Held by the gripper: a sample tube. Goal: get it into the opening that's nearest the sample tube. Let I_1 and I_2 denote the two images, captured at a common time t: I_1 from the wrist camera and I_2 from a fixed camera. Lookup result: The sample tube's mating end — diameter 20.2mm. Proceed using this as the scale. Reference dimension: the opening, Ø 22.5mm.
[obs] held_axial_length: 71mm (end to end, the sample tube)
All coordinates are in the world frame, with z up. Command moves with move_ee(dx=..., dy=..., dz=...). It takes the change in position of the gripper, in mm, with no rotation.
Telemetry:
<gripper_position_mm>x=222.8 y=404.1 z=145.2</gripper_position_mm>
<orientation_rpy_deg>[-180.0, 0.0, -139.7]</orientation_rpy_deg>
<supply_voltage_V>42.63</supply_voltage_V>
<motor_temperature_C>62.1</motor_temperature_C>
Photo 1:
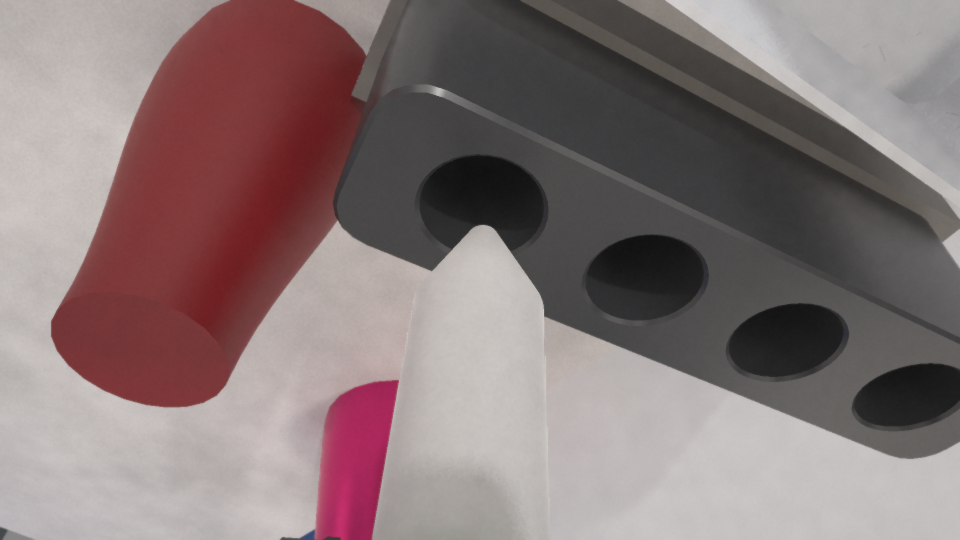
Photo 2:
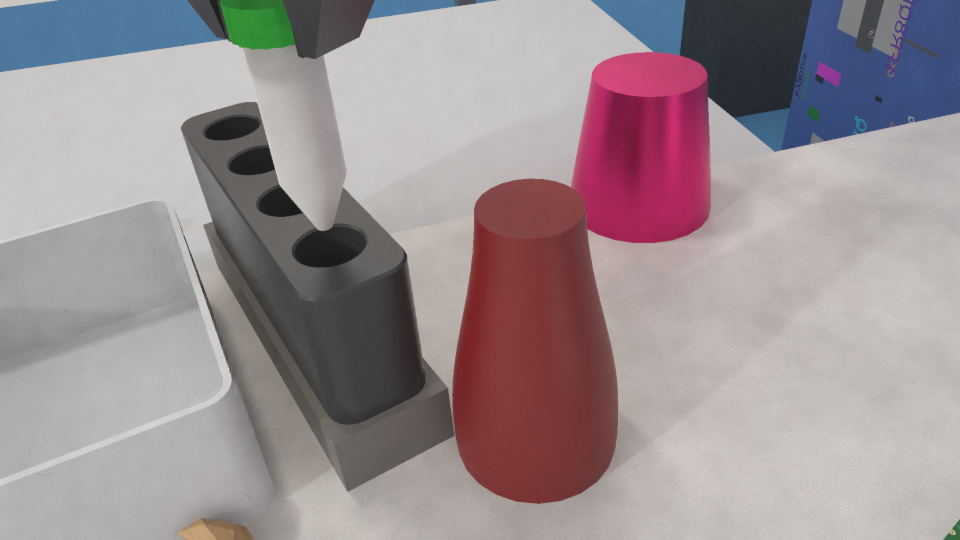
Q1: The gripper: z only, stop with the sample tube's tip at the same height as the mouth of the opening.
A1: move_ee(dx=0.0, dy=0.0, dz=-6.7)

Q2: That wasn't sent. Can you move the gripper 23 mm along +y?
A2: move_ee(dx=0.0, dy=23.0, dz=0.0)
